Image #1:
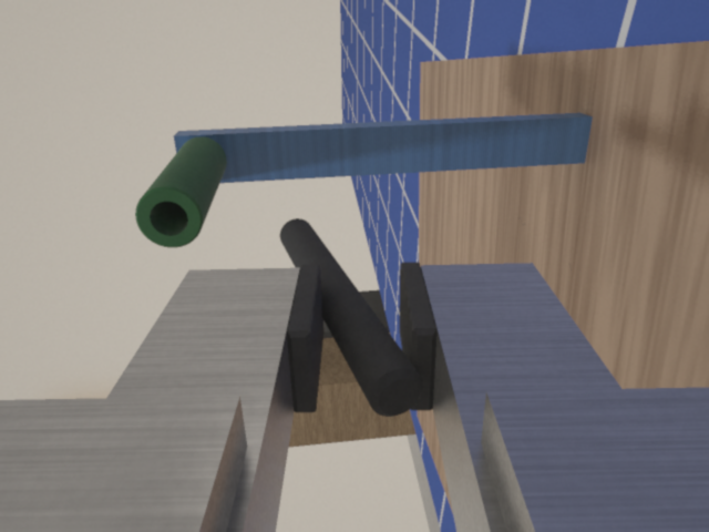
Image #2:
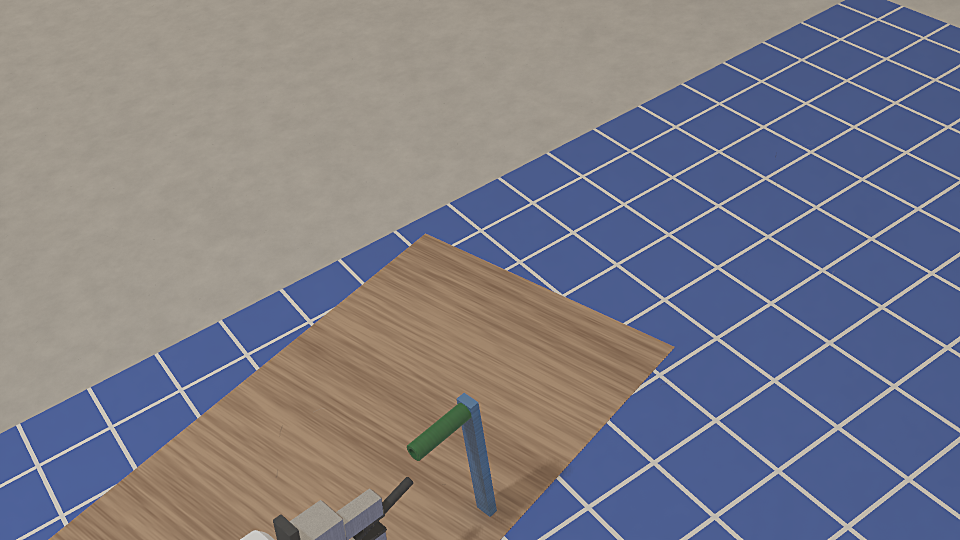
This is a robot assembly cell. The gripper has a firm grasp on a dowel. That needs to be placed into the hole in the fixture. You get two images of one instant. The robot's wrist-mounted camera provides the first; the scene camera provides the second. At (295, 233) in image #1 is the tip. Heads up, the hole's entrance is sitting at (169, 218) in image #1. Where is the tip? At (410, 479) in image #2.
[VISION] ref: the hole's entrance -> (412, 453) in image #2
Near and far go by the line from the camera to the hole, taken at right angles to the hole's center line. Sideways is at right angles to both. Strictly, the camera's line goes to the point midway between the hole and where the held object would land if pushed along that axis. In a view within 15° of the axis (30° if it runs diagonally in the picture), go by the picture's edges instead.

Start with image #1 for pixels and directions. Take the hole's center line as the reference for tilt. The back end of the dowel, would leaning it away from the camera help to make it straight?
Yes
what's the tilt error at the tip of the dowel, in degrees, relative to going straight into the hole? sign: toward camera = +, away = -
-4°
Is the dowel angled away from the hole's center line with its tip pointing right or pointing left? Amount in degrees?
Left, 11 deg
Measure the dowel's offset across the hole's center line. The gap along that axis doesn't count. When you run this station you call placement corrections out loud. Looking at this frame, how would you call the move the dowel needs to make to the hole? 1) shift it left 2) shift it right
1
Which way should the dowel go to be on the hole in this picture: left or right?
left
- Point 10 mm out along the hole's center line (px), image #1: (156, 240)
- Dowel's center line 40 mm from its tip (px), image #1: (376, 361)
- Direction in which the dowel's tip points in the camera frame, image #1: [-0.32, -0.40, 0.86]
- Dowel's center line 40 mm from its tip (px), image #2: (362, 530)
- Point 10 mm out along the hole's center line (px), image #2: (400, 464)
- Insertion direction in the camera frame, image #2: [0.71, -0.52, 0.48]
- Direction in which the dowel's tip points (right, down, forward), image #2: [0.67, -0.67, 0.33]
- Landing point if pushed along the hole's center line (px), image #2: (415, 475)
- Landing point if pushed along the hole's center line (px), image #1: (295, 224)
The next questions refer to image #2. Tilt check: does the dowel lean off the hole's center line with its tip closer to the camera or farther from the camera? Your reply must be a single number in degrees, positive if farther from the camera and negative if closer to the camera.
-10
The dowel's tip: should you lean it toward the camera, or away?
away
